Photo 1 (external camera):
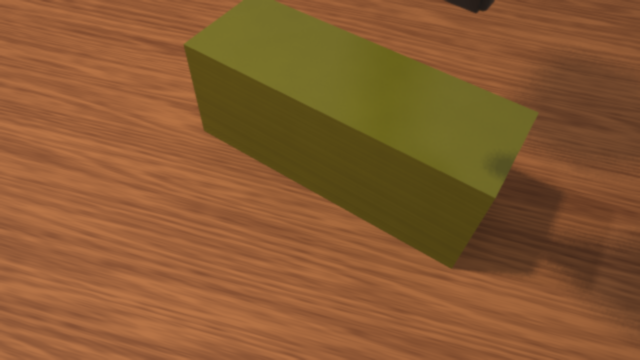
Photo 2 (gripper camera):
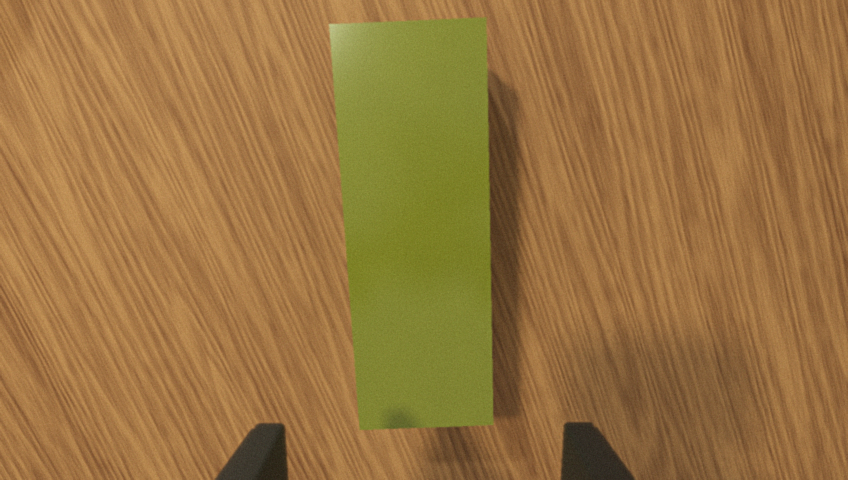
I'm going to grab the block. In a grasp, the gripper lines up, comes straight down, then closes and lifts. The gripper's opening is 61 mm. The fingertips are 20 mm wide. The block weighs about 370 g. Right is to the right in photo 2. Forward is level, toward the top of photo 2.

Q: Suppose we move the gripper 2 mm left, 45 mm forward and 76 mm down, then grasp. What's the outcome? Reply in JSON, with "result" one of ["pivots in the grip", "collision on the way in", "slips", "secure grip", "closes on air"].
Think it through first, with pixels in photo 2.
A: Open fingertips: (335, 220) and (503, 219)
Their height above the table: 50 mm
Way in: clear.
The fingers overlap it by 7 mm from their tips.
Width at the pads: 51 mm
Once gripped, the pads press on it head-on.
Weight: about 370 g
Center of mass: (418, 227), 7 mm horizontally from the middle of where it's gripped
The pads can hold that.
Answer: {"result": "secure grip"}
